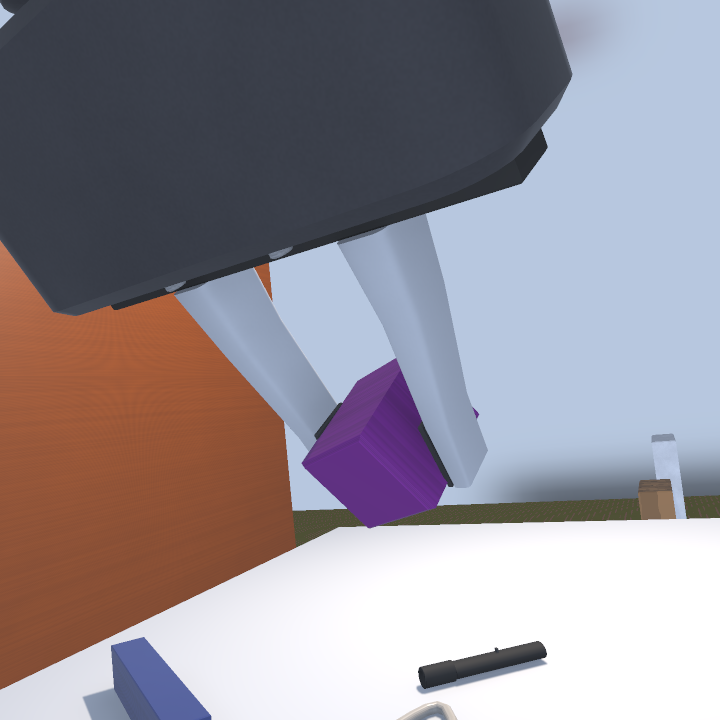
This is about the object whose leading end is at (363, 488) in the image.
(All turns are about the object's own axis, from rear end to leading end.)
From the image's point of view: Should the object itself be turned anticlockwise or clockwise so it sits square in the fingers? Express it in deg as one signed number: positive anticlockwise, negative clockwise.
-18.8
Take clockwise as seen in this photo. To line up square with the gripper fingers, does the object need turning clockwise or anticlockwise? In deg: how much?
18.8° clockwise
